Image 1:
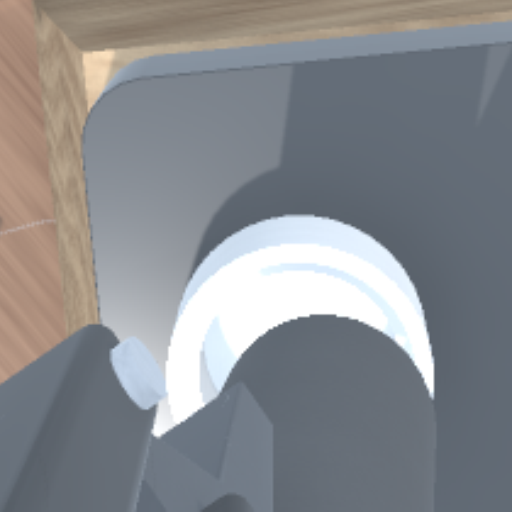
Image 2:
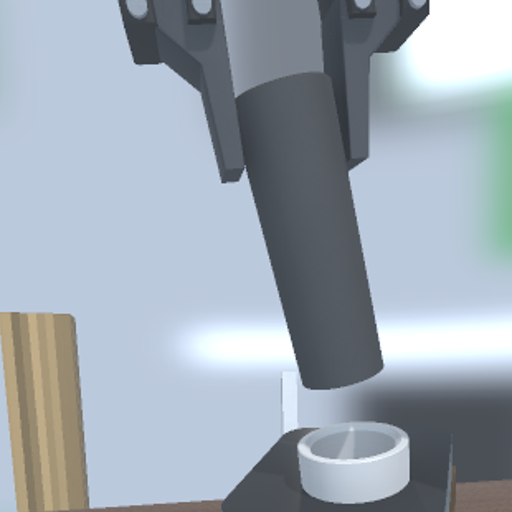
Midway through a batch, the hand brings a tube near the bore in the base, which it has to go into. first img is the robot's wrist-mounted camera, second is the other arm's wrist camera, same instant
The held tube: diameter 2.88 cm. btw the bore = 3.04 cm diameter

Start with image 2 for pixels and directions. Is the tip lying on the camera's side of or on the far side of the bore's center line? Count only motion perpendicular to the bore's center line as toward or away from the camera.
far side
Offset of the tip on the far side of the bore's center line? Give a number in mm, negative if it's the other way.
4.5
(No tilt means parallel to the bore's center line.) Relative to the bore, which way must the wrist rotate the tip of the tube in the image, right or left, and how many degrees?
Left, 7.8 degrees
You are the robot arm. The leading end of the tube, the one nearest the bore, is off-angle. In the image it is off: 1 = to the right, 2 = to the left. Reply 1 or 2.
1
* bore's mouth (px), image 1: (300, 378)
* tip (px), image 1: (326, 426)
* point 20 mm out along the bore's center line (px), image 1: (298, 438)
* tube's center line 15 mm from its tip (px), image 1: (316, 465)
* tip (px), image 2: (342, 373)
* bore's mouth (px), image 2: (352, 440)
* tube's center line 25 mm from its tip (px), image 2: (326, 300)
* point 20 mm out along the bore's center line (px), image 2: (348, 385)
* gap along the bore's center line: 23.0 mm
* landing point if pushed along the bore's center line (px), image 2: (347, 436)
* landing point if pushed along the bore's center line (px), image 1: (325, 357)
